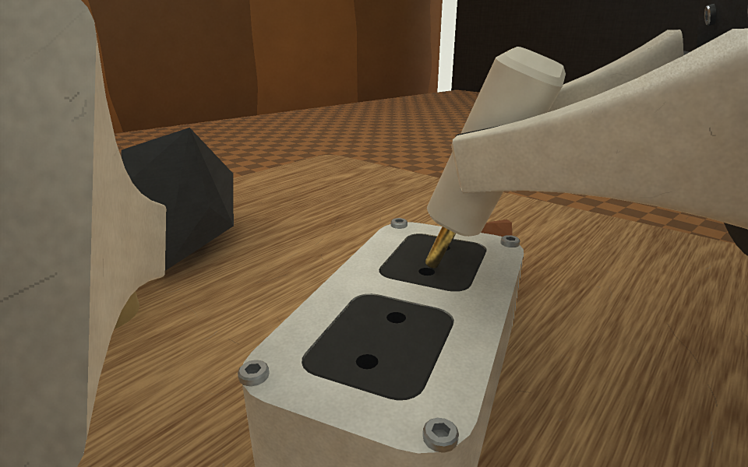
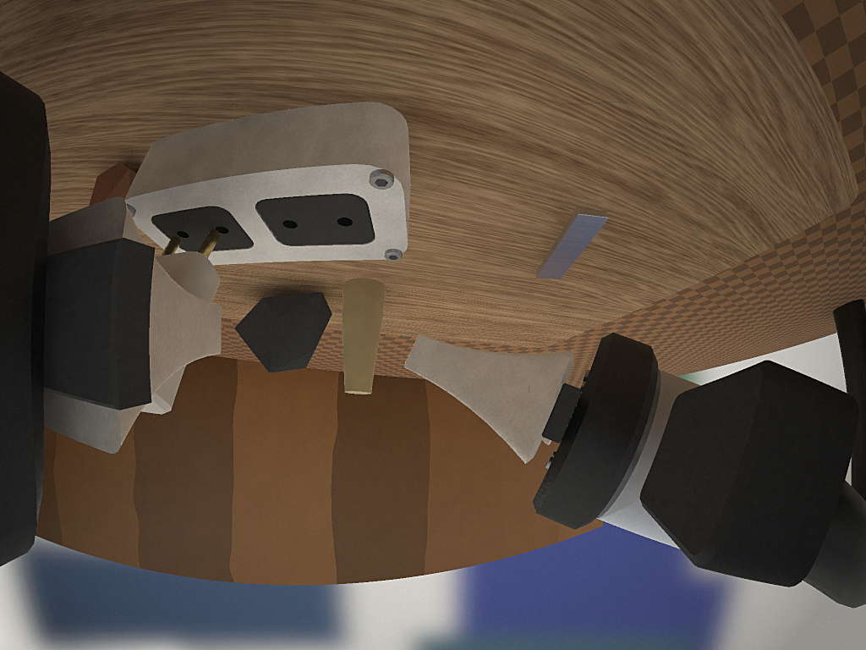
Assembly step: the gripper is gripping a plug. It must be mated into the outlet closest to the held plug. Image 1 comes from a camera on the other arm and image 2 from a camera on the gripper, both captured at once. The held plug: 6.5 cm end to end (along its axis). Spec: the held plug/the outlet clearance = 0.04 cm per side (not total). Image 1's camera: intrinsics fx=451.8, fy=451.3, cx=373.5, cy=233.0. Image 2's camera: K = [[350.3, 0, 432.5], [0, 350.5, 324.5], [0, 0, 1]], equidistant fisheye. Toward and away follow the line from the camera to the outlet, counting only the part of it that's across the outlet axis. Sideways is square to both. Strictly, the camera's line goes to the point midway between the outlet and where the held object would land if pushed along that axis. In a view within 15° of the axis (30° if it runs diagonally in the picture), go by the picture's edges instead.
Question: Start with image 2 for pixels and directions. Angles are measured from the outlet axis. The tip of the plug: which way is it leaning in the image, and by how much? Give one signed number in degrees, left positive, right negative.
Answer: -12.6°
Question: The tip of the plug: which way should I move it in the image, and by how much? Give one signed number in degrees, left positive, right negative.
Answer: 12.6°
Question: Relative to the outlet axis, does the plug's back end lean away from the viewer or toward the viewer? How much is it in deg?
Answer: 16.7° toward
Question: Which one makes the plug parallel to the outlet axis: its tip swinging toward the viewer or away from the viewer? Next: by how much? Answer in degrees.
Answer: 16.7° toward
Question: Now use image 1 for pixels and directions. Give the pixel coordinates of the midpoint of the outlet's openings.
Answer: (435, 258)
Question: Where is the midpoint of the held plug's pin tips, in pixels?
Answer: (438, 251)
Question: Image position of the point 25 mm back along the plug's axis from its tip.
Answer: (470, 188)
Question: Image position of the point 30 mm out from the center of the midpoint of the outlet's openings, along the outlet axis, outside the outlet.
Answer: (440, 171)
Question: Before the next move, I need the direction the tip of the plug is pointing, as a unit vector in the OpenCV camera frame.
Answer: [-0.31, 0.79, 0.53]
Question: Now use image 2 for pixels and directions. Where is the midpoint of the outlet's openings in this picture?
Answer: (201, 232)
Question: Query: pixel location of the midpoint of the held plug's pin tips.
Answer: (195, 236)
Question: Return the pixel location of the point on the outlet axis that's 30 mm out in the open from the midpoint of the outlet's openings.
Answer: (181, 310)
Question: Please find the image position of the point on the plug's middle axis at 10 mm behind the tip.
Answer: (183, 255)
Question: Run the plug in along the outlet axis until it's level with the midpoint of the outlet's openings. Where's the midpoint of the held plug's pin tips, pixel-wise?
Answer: (196, 232)
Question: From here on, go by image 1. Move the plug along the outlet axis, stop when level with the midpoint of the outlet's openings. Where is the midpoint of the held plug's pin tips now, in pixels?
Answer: (438, 256)
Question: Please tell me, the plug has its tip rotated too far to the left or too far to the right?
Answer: Too far to the left.
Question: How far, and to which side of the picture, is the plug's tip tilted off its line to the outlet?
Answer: 19.6° to the left
